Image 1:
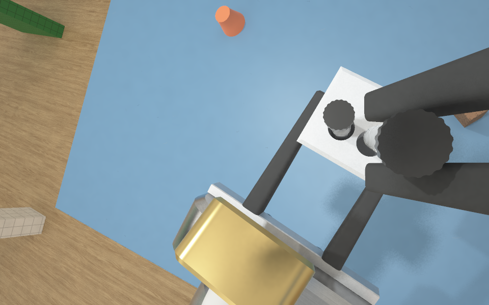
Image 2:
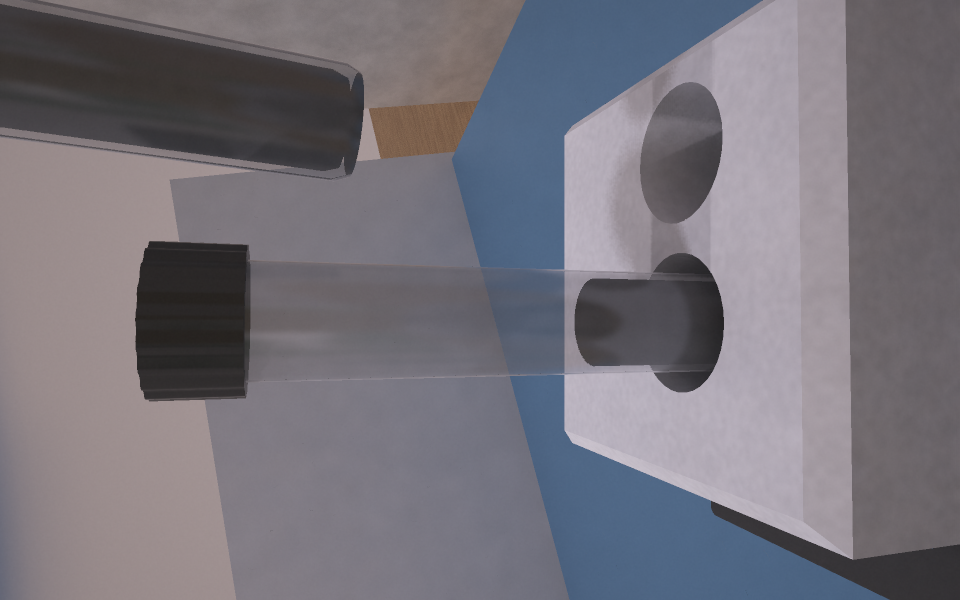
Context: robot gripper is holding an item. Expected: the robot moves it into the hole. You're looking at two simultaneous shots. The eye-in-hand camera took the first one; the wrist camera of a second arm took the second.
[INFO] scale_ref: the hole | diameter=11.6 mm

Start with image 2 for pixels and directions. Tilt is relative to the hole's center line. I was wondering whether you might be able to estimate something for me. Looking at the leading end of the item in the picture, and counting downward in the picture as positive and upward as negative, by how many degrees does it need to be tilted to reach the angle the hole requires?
-3.8°
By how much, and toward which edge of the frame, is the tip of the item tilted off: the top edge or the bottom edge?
3.8° toward the bottom edge
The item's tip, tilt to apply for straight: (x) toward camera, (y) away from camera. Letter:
x
